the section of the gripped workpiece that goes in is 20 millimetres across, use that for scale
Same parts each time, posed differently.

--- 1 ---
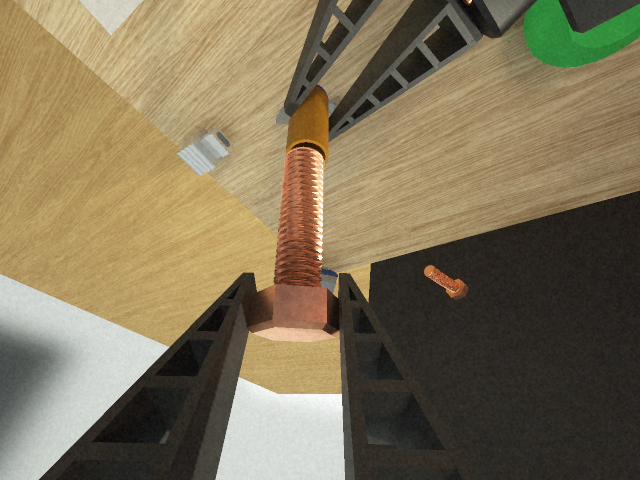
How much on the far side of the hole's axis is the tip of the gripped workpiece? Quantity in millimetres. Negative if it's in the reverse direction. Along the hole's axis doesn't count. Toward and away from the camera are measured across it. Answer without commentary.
-9.5
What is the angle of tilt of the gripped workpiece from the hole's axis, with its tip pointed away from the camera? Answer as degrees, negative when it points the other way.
-6.0
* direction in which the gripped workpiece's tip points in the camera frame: [0.02, -0.90, 0.44]

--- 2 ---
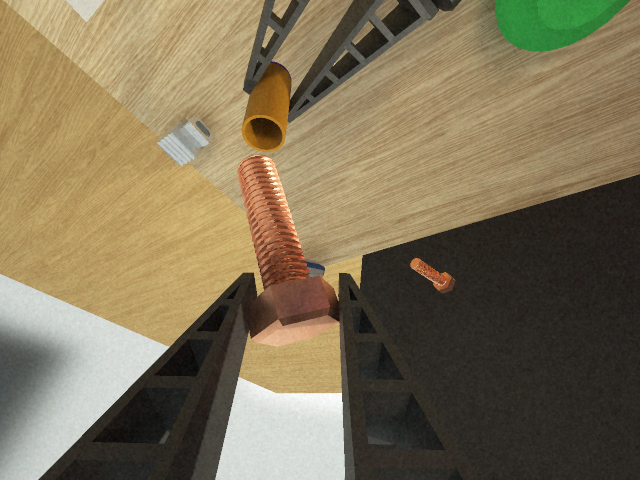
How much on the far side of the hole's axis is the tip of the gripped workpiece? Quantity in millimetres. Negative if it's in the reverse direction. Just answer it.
1.7
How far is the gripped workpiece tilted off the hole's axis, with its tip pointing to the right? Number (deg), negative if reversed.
-17.9
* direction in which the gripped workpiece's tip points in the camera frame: [-0.29, -0.84, 0.46]

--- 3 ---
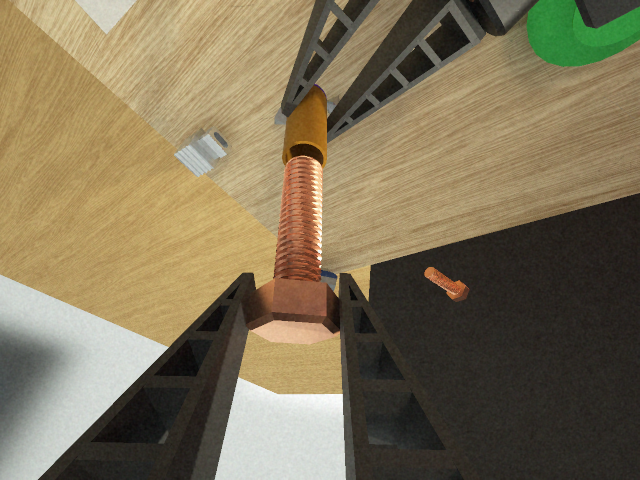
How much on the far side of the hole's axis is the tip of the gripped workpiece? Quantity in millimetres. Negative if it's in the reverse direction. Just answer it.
0.0
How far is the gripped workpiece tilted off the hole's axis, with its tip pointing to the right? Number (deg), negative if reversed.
0.0
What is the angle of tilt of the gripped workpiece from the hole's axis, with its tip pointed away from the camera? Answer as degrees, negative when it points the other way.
0.0
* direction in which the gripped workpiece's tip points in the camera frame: [0.02, -0.85, 0.53]

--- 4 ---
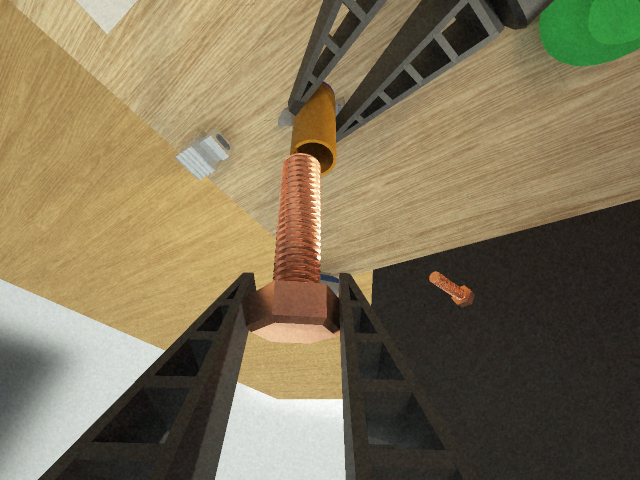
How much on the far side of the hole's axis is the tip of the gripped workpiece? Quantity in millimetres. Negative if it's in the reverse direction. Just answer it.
3.9
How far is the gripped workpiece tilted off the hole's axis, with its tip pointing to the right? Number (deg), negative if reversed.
-1.0
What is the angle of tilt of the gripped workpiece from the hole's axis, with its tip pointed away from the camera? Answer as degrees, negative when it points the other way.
-2.5
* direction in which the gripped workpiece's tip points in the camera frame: [0.00, -0.87, 0.50]

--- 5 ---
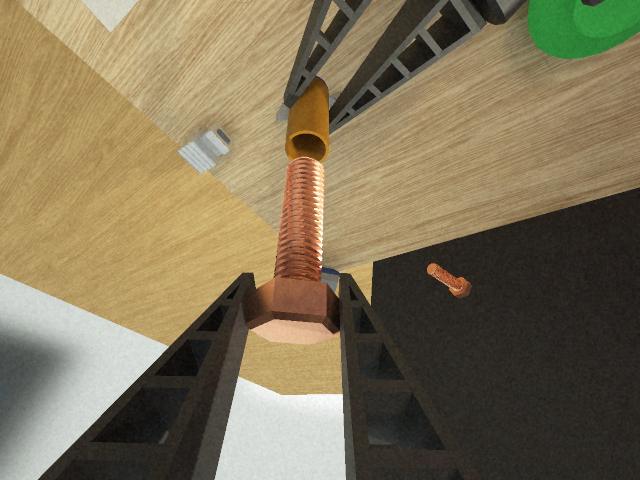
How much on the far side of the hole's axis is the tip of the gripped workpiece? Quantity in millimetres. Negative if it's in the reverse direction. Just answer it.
2.2
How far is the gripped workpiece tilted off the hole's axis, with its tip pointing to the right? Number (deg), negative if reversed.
0.7
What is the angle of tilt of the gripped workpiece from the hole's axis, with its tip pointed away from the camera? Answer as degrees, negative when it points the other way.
0.4
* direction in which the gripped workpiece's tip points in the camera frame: [0.03, -0.84, 0.54]
